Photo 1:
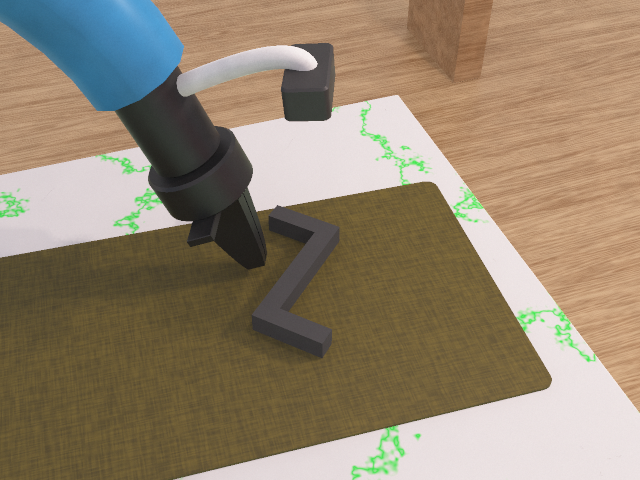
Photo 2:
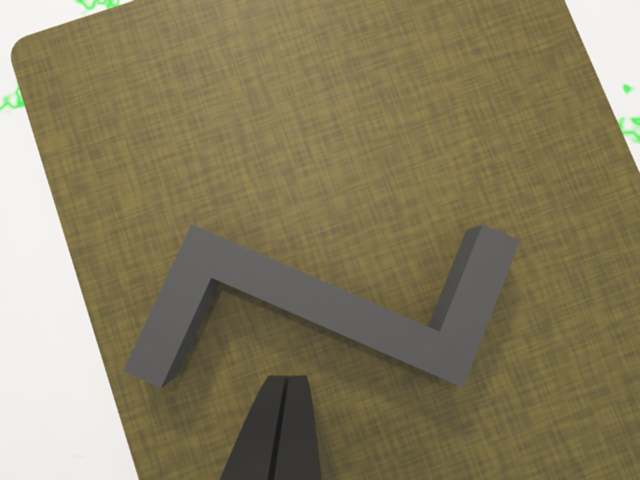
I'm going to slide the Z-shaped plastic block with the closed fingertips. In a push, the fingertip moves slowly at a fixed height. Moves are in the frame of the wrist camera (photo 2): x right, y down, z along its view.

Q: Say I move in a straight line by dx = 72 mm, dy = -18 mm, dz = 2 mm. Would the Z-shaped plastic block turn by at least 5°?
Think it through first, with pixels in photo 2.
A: The push goes from [288, 390] to [482, 339].
In photo 2, it goes mostly right.
The center of mass is at [324, 303].
The push's line passes below the center of mass.
Pushing right, below the center of mass, turns it counterclockwise.
Answer: Yes

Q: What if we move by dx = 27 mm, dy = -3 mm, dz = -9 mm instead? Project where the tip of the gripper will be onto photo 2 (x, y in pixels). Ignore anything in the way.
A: [364, 390]

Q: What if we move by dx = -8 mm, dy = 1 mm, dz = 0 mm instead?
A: [267, 393]
